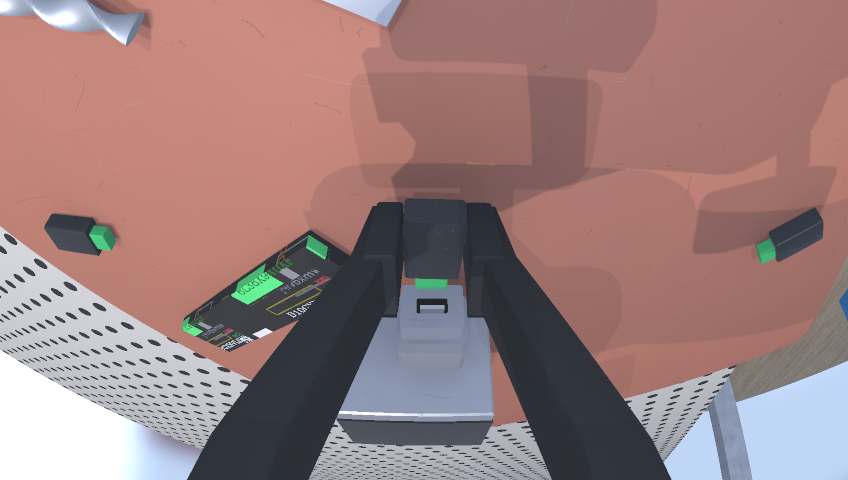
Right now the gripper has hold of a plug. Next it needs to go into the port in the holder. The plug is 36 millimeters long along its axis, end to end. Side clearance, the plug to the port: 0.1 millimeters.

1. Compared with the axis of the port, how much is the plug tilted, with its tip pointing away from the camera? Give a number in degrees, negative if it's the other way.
0
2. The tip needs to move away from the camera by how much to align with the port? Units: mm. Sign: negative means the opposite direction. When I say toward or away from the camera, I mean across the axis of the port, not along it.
-4.4
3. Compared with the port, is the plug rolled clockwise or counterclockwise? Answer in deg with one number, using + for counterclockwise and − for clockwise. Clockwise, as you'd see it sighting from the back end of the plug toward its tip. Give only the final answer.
-1
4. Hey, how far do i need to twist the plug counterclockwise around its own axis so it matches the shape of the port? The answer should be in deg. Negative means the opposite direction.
1
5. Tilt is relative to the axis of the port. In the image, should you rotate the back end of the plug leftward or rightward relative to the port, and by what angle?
Leftward, 2°
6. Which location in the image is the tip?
(431, 282)
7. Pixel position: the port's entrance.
(432, 305)
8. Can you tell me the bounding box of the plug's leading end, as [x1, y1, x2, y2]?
[414, 274, 446, 289]
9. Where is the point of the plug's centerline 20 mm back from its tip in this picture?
(433, 246)
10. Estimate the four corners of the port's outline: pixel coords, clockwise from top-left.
(416, 298), (447, 298), (447, 313), (416, 313)
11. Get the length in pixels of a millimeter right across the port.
2.8
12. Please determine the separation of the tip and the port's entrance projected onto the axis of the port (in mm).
8.6
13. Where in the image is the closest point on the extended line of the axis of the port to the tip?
(432, 293)
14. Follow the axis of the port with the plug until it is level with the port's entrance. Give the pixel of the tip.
(431, 295)
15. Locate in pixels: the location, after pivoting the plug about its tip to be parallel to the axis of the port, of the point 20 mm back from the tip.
(431, 246)
